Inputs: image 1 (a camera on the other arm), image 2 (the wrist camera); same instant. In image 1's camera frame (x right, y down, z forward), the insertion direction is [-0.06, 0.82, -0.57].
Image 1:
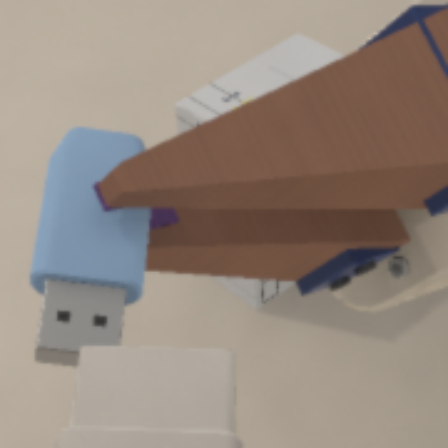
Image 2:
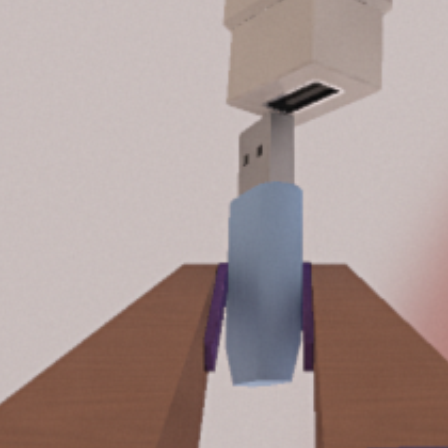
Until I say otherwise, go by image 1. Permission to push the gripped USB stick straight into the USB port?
Not yet. Swing the gripped USB stick's rear end 3° away from the viewer, pivoting on its tip. Roll it 11° clockwise, as seen from its rear end. Shift the gripped USB stick 12 mm to the right. Then push it straight in.
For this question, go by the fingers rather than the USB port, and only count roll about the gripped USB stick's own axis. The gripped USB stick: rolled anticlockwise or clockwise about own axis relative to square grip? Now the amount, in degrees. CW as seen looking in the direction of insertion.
27° clockwise
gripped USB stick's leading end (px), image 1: (76, 360)
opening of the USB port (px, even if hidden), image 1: (160, 372)
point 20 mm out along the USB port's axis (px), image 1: (170, 261)
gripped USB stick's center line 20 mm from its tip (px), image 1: (91, 246)
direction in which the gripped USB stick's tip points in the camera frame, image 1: [-0.06, 0.85, -0.53]
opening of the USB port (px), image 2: (302, 98)
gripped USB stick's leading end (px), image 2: (266, 124)
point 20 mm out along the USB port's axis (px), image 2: (296, 224)
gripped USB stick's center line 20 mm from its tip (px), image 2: (264, 244)
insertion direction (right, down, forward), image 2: [0.03, -0.93, 0.37]
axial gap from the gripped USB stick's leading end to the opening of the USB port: 0 mm
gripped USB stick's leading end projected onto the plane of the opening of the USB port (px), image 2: (266, 122)
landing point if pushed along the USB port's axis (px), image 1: (76, 362)
